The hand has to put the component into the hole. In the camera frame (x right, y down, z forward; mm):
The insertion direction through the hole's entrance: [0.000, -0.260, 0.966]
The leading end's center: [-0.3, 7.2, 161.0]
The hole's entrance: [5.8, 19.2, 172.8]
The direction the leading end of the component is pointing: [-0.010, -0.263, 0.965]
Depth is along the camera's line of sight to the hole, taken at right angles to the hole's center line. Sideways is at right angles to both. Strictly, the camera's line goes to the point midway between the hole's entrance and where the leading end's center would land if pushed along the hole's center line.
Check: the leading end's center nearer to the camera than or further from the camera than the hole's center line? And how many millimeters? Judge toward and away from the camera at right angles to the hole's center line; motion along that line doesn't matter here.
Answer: Nearer, 14.9 mm
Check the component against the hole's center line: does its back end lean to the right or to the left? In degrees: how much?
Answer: Right, 1 degree
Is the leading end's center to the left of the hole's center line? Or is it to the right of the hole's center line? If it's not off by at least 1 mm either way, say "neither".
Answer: Left
